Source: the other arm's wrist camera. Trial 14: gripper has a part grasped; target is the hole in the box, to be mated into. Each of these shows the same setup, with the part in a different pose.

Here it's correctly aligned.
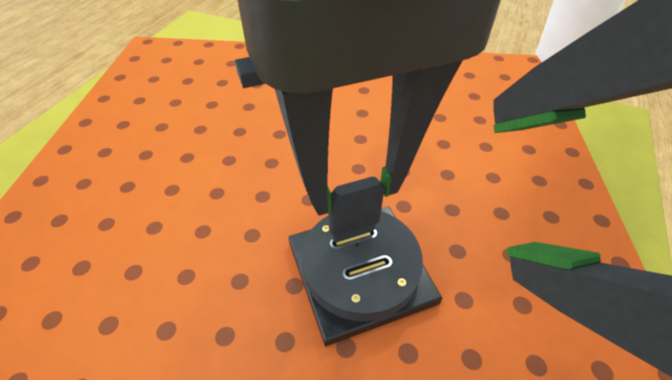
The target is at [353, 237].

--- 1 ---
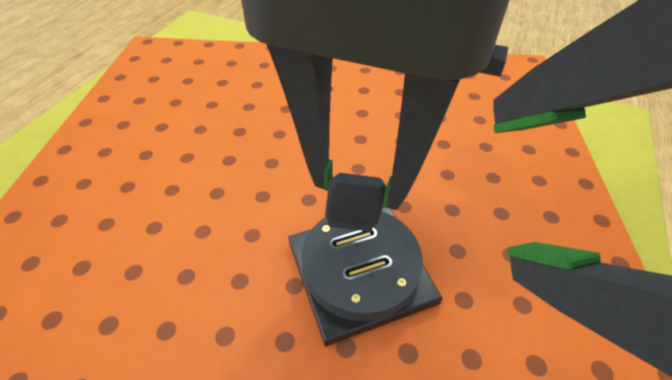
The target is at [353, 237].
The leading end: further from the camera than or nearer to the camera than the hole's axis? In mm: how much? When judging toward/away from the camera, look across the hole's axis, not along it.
Further, 2 mm
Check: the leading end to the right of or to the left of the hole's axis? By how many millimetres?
Left, 3 mm
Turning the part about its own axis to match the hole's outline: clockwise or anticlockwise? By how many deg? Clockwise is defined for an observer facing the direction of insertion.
Anticlockwise, 25°
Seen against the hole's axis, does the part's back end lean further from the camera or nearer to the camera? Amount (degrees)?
Nearer, 3°
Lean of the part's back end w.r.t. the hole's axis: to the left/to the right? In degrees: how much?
Right, 5°

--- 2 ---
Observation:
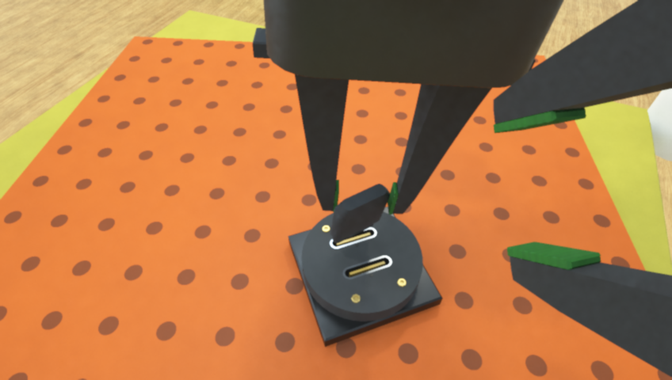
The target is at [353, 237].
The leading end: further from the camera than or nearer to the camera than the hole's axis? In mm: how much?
Nearer, 2 mm
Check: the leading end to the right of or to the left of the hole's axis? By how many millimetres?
0 mm
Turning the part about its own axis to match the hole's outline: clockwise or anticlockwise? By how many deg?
Clockwise, 9°
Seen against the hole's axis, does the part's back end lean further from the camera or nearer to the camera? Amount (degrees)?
Nearer, 12°
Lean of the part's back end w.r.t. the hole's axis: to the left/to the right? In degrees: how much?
Right, 6°

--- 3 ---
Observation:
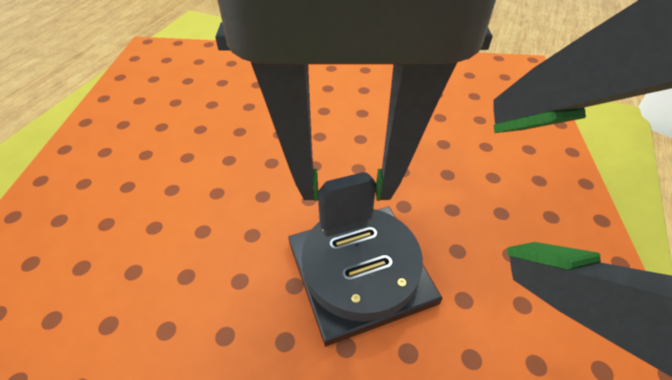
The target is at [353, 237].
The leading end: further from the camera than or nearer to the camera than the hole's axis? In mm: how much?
Nearer, 1 mm
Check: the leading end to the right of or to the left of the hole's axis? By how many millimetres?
Left, 5 mm
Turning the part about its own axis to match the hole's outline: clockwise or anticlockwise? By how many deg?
Anticlockwise, 3°
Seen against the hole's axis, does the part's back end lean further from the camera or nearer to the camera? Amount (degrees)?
Nearer, 2°
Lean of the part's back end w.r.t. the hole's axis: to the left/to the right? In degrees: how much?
0°

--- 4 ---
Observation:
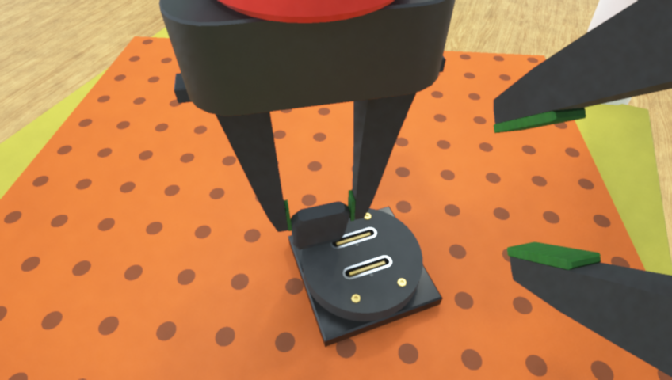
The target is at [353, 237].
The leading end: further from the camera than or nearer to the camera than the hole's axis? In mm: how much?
Nearer, 4 mm
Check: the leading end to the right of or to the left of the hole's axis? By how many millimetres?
Left, 21 mm
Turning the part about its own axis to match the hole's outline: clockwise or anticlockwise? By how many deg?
Anticlockwise, 4°
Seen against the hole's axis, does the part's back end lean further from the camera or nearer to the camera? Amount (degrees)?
Nearer, 13°
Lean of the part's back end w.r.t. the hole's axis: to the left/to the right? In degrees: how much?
Right, 4°

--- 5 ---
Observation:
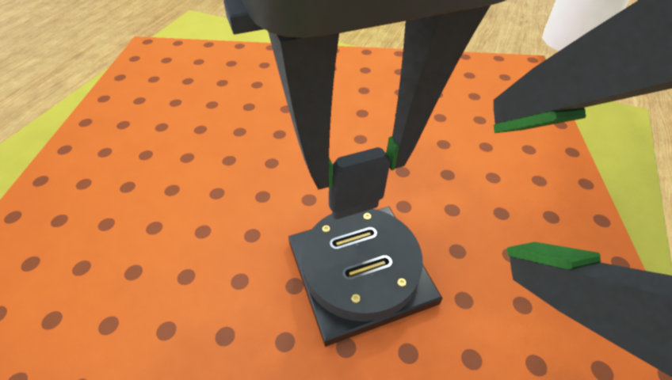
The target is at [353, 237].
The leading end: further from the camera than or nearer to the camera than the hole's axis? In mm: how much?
0 mm
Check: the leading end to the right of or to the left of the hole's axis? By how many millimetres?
0 mm
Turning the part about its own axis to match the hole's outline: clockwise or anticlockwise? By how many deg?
0°
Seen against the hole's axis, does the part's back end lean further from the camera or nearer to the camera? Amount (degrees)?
Nearer, 3°
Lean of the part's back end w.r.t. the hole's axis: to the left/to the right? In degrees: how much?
Right, 1°

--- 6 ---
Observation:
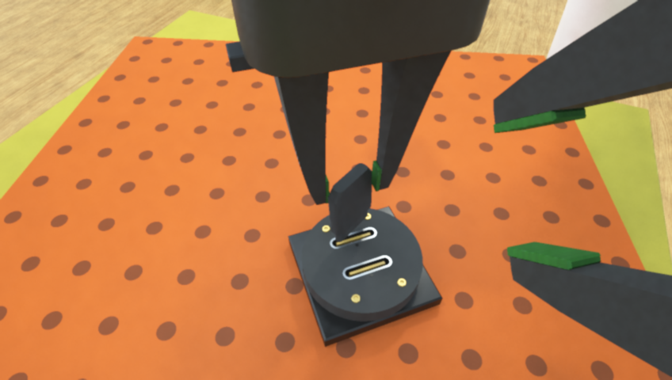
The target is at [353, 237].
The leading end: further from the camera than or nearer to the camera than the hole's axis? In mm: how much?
Further, 3 mm
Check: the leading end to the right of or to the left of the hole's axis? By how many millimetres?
Left, 2 mm
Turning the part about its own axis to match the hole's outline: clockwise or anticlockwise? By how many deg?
Clockwise, 29°
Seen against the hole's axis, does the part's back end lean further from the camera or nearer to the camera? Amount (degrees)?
0°
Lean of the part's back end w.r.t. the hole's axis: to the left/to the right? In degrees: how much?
Left, 3°
